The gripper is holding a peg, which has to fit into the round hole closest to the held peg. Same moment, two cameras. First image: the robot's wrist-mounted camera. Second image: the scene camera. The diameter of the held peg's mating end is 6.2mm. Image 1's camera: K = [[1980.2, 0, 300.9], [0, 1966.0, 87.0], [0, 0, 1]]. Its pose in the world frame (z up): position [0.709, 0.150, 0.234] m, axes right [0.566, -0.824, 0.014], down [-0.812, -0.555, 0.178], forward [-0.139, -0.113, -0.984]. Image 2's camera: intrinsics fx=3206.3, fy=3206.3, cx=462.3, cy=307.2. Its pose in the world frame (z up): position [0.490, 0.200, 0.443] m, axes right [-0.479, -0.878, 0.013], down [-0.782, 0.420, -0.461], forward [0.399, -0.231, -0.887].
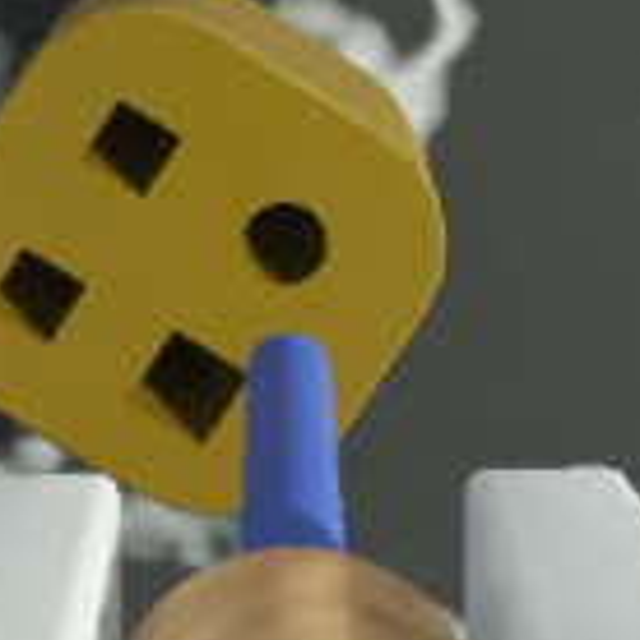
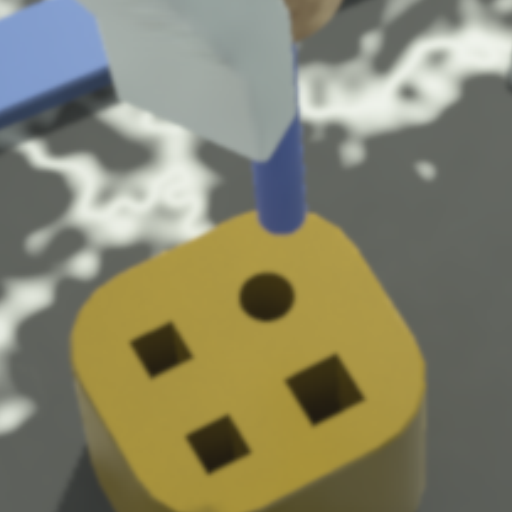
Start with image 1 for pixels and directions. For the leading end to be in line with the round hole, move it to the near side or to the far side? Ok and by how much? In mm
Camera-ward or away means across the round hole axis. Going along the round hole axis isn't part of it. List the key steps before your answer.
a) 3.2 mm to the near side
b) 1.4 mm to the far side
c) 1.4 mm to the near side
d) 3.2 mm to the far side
Image 1: leading end at (287,369), round hole at (284,243)
Image 2: leading end at (281,216), round hole at (266,296)
Let g be the gap along the axis, d the offset away from image 1's camera, and s the offset to the right in image 1
s ≈ -0.1 mm
In image 1 it looks 9.5 mm out along the axis: 0.26 g + 0.97 d = 9.5
In image 2 it looks 9.9 mm out along the axis: 0.47 g - 0.47 d + 0.75 s = 9.9
Solving: g = 24.5 mm, d = 3.2 mm
Answer: a

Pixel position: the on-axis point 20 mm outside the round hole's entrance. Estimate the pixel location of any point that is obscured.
(286,310)

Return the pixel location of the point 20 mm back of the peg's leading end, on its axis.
(289,467)

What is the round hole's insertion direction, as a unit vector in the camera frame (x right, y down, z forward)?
[-0.01, -0.18, 0.98]

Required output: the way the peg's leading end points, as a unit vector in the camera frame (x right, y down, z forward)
[-0.01, -0.18, 0.98]

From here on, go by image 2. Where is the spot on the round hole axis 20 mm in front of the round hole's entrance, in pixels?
(260,223)

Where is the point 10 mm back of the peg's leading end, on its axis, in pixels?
(278,176)

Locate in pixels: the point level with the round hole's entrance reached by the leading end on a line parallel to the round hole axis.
(288,307)

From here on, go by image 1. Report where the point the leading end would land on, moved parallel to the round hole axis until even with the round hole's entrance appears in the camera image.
(285,279)

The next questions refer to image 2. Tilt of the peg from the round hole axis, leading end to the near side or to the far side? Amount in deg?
0 degrees

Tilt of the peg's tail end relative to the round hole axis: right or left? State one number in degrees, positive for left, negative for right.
0
